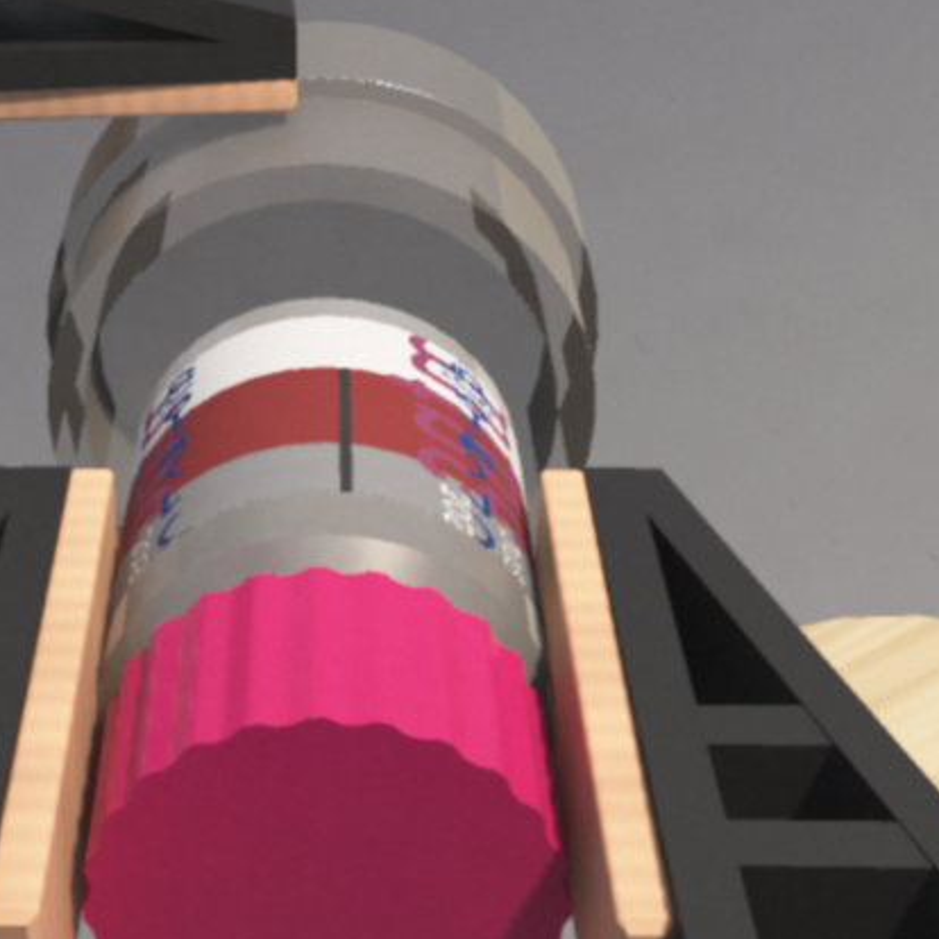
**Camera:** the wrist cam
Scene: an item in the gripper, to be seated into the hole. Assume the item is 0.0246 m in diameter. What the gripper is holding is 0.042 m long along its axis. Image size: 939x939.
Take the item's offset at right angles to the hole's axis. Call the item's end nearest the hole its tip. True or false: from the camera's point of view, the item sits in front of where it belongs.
True
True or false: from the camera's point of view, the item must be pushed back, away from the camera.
True
